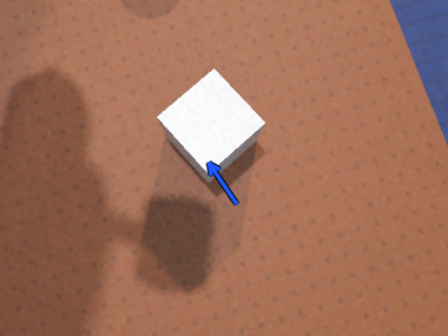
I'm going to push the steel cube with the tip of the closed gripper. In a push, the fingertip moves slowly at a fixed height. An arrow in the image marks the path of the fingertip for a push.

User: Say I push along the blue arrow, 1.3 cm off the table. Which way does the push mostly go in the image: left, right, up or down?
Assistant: up

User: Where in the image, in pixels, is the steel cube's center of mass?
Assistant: (211, 129)

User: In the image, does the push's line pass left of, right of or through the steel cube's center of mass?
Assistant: Left of it

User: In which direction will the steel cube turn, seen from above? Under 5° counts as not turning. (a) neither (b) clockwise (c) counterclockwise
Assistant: b
